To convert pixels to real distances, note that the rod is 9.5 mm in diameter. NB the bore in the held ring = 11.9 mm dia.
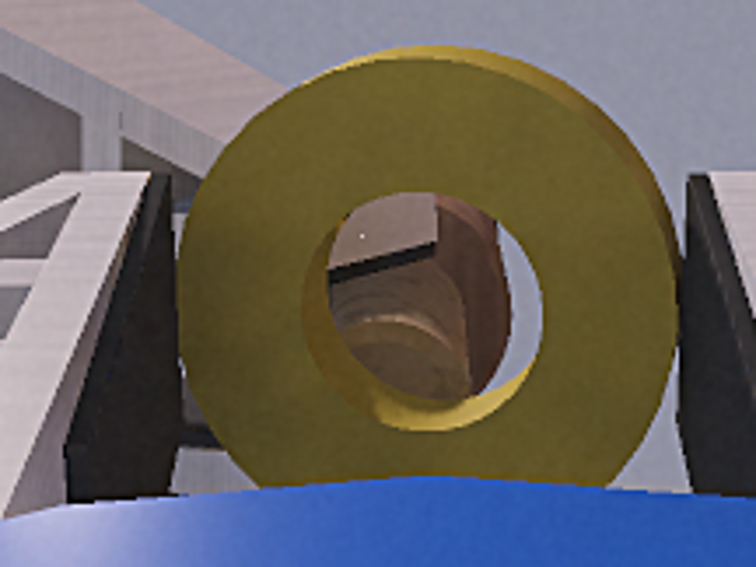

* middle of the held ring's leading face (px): (441, 287)
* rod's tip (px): (383, 411)
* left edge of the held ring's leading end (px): (205, 279)
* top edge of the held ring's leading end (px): (437, 44)
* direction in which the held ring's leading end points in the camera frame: [0.15, -0.21, 0.97]

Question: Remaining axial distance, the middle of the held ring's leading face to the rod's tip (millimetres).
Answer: Unclear when looking along the axis: roughly 0 to 9 mm. A look from the side would help.
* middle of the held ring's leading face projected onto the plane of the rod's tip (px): (440, 277)

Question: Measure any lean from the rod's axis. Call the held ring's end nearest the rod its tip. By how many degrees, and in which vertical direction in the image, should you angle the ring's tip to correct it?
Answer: 3.2° down

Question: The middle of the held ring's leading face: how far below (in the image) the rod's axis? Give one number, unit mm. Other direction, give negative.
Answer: -7

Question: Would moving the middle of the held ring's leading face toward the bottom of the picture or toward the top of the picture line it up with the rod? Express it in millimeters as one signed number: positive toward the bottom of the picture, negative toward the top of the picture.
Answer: 7

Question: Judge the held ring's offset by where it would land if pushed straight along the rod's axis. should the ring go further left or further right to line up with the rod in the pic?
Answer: further left

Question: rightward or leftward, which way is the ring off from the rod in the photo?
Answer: rightward

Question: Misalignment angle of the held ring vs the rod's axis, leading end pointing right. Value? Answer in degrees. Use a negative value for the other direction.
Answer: 10.0
